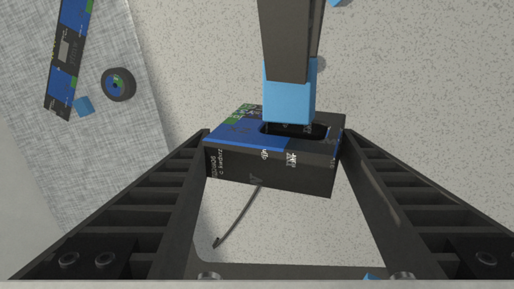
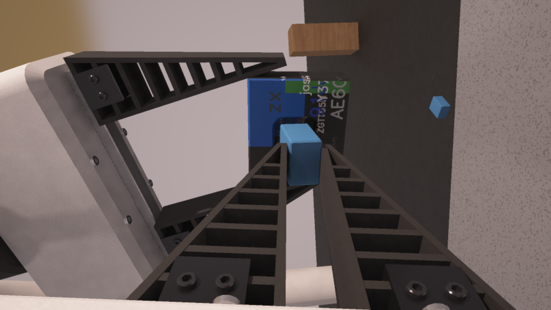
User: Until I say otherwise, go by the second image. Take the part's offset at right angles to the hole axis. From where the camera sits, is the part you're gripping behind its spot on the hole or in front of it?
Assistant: In front
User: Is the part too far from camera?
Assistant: No
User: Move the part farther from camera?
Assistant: Yes
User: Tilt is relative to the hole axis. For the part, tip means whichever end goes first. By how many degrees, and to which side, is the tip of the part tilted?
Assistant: 7° to the left
